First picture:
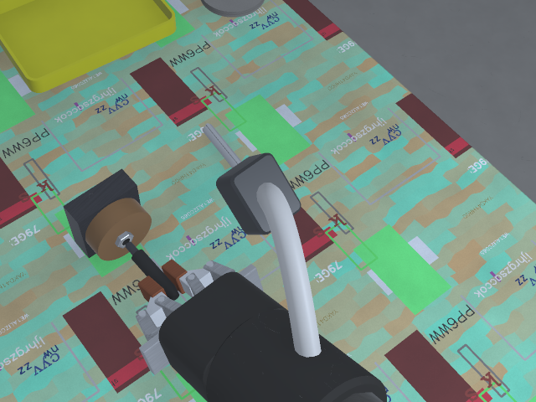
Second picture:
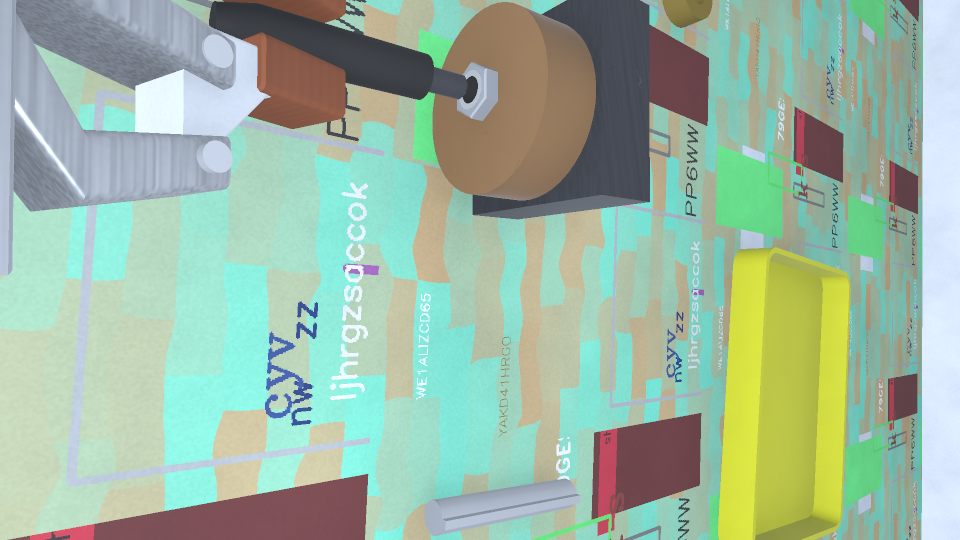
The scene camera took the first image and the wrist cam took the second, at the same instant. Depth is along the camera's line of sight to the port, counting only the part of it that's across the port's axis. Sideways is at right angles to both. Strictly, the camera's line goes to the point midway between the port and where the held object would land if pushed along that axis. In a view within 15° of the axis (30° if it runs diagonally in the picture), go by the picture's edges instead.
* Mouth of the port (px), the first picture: [126, 241]
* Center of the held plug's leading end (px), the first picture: [127, 243]
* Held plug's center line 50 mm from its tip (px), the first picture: [172, 294]
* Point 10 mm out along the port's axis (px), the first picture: [134, 251]
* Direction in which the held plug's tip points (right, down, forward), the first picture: [-0.66, -0.64, 0.39]
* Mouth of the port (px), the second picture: [470, 89]
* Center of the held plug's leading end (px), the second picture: [462, 87]
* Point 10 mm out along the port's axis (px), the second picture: [433, 79]
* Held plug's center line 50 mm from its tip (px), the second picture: [230, 25]
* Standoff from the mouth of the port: 2.0 mm
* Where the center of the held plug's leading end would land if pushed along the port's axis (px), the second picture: [469, 89]
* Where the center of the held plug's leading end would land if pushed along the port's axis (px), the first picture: [126, 242]
